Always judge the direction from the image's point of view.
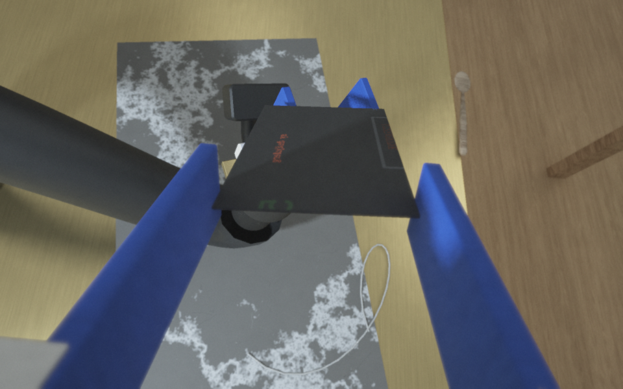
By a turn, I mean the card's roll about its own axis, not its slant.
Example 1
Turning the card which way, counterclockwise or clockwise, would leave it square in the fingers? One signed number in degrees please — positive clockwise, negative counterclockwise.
3.1
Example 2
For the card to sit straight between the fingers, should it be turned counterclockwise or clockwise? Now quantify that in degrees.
3.1° clockwise
